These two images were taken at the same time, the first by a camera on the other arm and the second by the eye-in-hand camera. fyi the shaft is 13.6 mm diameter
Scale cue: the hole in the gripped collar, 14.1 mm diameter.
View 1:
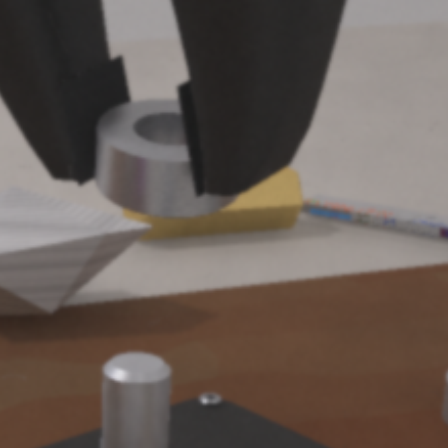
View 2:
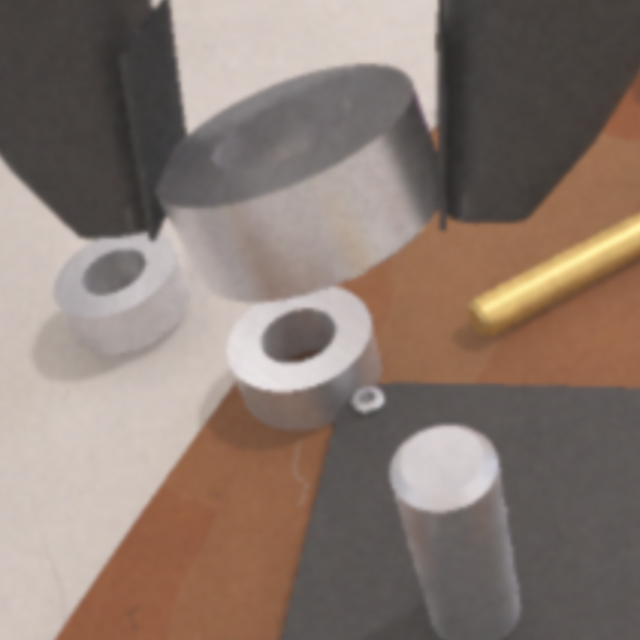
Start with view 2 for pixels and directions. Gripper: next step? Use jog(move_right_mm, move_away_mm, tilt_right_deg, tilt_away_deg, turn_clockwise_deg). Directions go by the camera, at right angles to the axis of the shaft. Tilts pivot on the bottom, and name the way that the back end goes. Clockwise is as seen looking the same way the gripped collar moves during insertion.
jog(6.9, -2.7, 8, -10, 0)
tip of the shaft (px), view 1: (137, 362)
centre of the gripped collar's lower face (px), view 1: (167, 183)
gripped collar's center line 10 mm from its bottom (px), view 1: (171, 133)
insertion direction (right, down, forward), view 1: [0.00, 0.94, 0.35]
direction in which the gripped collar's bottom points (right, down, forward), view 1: [-0.02, 0.83, 0.55]
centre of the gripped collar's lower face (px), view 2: (320, 222)
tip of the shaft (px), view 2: (442, 459)
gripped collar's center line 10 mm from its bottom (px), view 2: (284, 138)
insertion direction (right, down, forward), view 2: [0.08, 0.58, 0.81]
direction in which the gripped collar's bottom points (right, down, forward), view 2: [0.26, 0.67, 0.70]
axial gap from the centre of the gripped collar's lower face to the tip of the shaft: 38 mm
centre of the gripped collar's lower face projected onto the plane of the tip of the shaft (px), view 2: (384, 456)
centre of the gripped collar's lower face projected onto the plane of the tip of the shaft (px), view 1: (161, 374)
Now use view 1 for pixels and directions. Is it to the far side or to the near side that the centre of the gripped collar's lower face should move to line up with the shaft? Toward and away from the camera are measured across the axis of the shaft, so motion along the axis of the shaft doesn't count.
far side
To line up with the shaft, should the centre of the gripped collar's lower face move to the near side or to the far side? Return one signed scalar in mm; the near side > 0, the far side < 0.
-6
